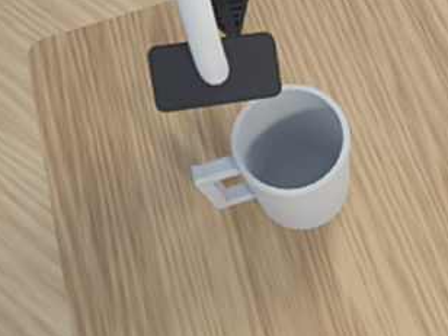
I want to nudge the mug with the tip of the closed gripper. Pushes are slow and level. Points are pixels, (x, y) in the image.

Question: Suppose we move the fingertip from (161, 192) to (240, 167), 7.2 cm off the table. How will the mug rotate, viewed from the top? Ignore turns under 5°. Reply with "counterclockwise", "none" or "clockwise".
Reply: none
